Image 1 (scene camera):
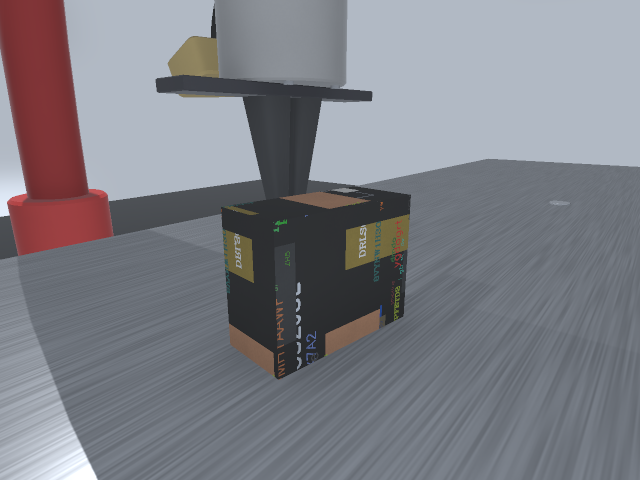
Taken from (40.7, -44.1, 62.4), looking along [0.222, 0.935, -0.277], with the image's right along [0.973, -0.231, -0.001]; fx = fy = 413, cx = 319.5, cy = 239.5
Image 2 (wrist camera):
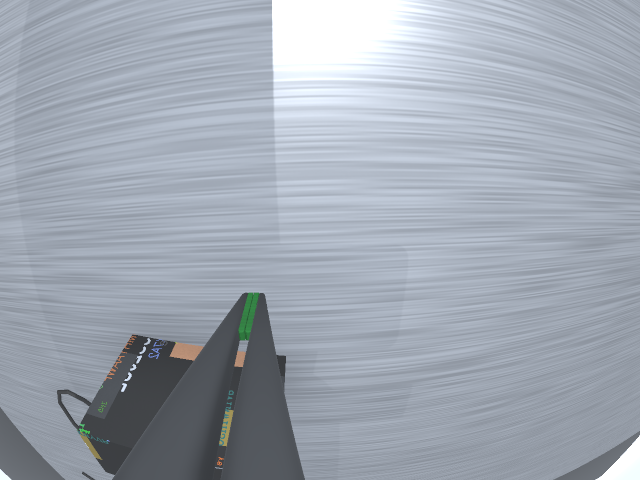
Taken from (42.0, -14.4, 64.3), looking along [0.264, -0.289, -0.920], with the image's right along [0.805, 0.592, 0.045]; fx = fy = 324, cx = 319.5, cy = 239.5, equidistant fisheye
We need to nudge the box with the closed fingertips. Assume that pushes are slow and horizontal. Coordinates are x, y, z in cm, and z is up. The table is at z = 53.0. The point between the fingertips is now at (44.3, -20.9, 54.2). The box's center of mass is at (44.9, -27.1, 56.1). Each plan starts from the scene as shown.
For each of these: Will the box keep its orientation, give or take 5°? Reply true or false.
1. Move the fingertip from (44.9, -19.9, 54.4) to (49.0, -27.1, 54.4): false
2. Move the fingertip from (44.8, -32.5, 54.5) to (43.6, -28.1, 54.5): false
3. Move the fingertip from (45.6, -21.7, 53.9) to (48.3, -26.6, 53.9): false
